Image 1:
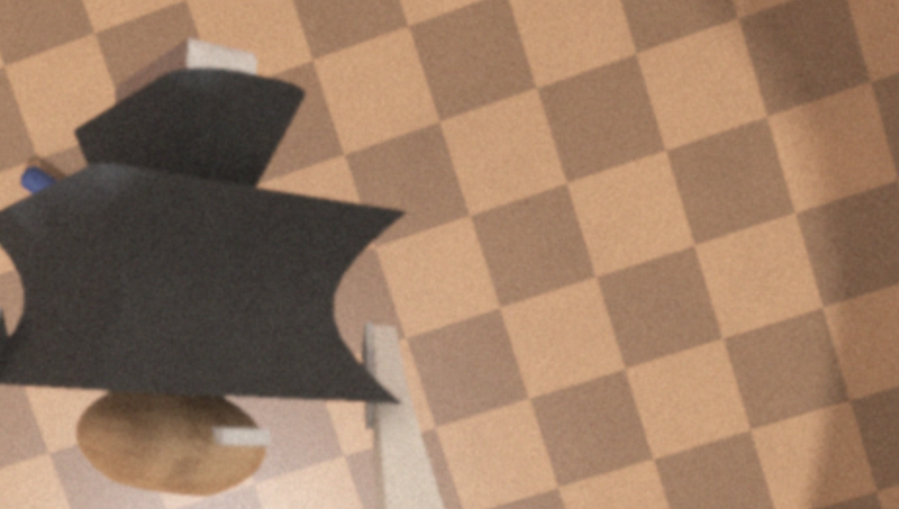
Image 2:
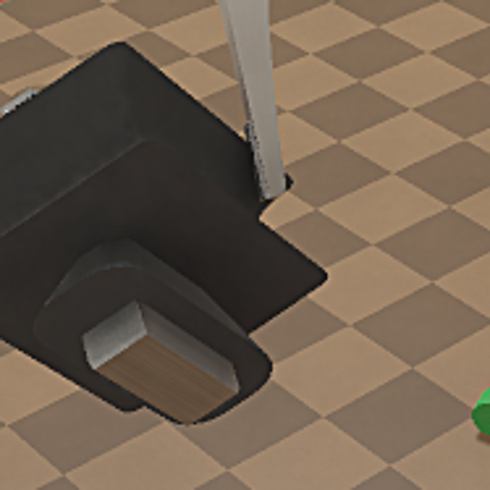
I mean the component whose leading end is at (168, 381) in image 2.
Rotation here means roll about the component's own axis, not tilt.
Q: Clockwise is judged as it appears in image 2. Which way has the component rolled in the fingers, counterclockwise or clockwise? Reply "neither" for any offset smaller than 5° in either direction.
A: Counterclockwise

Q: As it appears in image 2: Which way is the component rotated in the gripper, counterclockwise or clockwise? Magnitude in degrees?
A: Counterclockwise, 32°

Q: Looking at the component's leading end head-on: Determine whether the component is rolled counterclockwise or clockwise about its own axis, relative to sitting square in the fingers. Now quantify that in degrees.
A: Counterclockwise, 32°
